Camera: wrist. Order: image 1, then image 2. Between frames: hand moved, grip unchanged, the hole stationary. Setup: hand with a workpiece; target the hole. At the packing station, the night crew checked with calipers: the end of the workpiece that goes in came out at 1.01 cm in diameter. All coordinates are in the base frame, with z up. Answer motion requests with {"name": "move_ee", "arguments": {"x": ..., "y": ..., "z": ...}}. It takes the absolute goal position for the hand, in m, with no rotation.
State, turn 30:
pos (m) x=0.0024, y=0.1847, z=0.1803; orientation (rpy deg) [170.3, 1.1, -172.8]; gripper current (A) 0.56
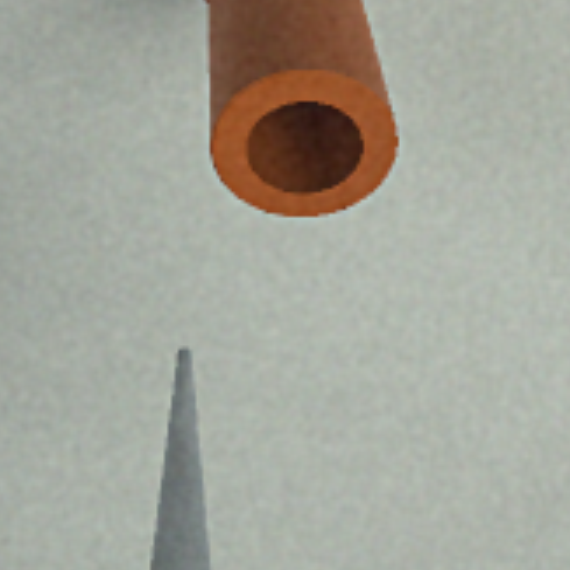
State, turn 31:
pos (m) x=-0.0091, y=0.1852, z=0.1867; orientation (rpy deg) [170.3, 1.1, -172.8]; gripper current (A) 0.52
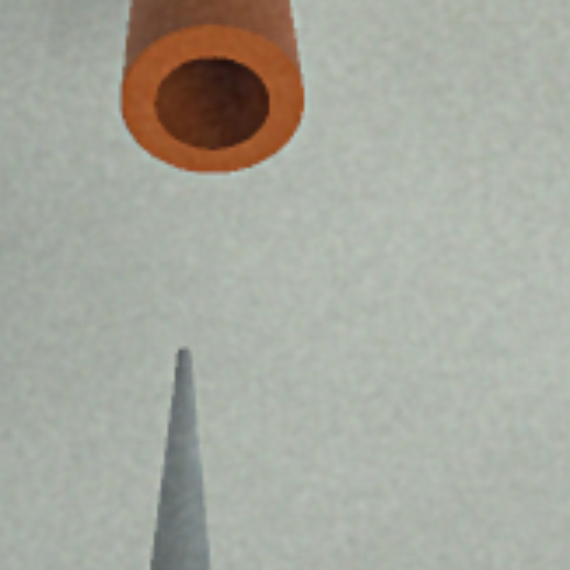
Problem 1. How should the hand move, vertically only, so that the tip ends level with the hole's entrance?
{"name": "move_ee", "arguments": {"x": -0.0091, "y": 0.1852, "z": 0.1760}}
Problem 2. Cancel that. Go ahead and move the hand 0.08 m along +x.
{"name": "move_ee", "arguments": {"x": 0.0709, "y": 0.1852, "z": 0.1867}}
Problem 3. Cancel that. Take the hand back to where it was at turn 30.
{"name": "move_ee", "arguments": {"x": 0.0024, "y": 0.1847, "z": 0.1803}}
